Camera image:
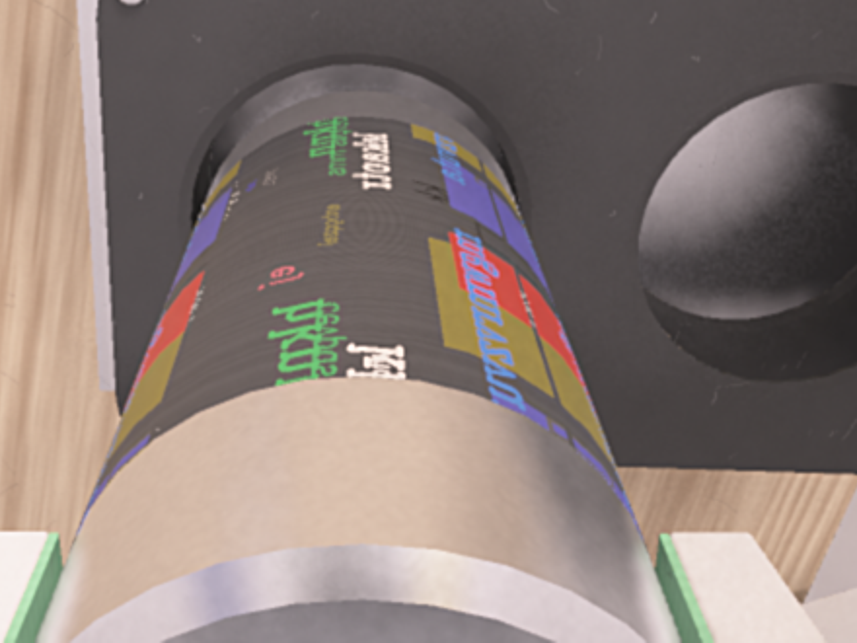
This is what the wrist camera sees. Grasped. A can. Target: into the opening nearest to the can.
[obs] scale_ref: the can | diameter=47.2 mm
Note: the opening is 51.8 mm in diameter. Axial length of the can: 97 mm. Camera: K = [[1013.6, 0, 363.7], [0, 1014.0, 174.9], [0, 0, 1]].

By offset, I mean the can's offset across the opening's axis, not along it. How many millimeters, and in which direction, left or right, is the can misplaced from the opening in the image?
0.8 mm, right
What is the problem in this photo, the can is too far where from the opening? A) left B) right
B
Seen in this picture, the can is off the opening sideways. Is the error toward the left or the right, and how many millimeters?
Toward the right, 0.8 mm
